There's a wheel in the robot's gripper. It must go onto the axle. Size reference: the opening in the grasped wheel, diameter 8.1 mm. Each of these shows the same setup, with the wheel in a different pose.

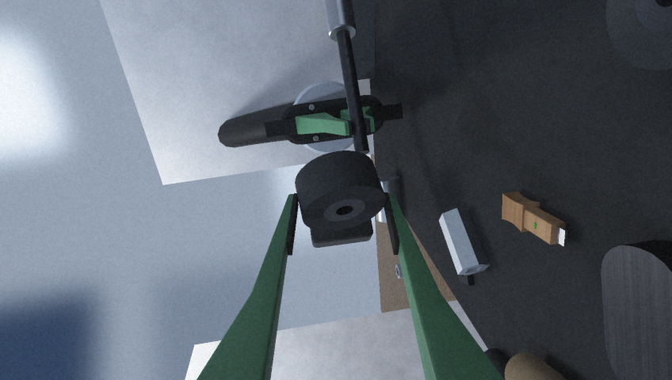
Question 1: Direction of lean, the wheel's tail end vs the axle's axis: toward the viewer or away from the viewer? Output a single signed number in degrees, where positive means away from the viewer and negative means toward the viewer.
-20.3
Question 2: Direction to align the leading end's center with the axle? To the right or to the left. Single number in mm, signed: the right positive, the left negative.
+15.5
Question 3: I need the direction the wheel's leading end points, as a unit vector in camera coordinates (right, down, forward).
[-0.22, -0.83, 0.51]

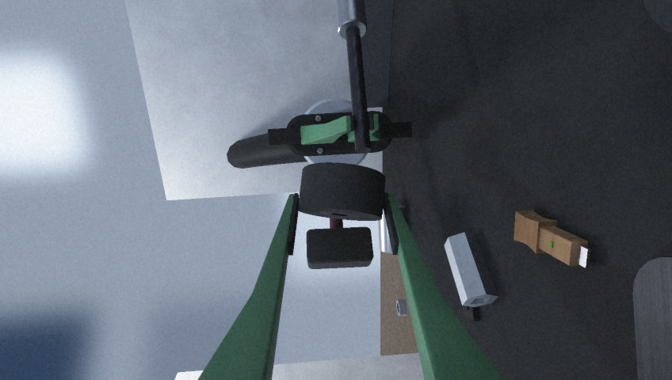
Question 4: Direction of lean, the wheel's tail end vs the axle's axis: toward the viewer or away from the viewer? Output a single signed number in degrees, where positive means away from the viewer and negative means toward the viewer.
+6.1
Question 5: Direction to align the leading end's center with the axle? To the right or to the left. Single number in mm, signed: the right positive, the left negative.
+9.9
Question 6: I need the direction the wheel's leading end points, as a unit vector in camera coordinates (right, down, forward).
[0.11, -0.98, 0.16]

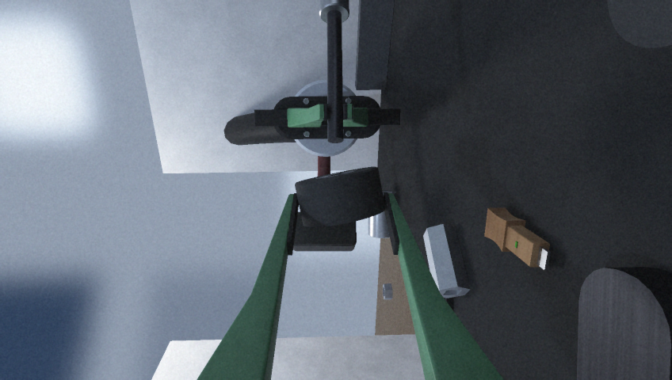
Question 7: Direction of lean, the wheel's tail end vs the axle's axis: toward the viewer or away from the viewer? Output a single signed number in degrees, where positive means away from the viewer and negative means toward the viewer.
+19.1
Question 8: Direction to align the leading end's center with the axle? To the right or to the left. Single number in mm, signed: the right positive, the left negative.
0.0
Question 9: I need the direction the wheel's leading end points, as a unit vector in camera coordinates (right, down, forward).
[-0.20, -0.98, -0.10]

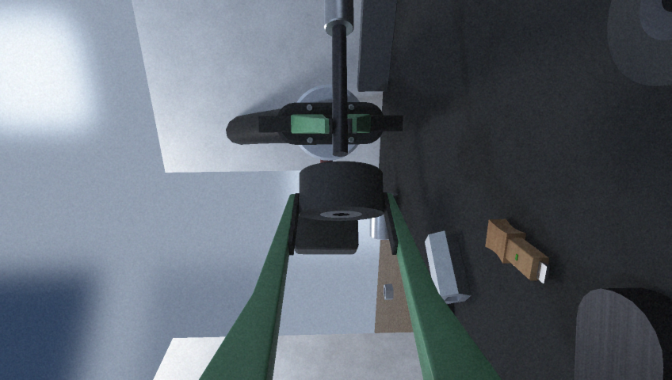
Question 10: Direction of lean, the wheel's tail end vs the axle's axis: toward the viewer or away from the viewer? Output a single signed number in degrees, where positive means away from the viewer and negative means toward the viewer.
-0.2
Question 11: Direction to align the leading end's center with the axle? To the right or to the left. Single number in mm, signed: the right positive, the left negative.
-0.1
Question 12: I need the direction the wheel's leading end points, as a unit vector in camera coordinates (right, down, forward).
[0.00, -0.98, 0.21]

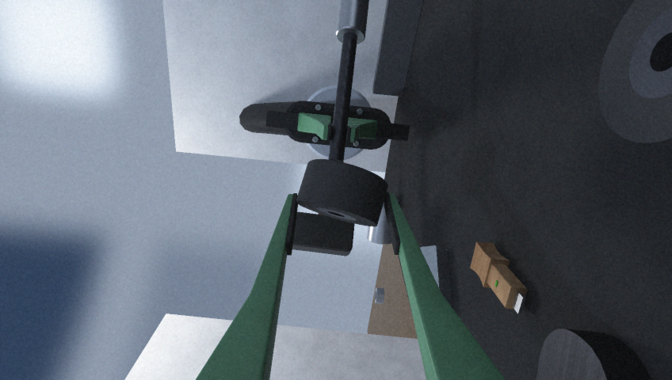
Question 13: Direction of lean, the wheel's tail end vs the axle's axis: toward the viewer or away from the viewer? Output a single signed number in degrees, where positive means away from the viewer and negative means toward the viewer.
+1.6
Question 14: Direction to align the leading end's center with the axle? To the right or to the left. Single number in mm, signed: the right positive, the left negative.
-6.5
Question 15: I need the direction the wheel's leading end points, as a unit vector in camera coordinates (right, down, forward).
[0.28, -0.95, 0.15]
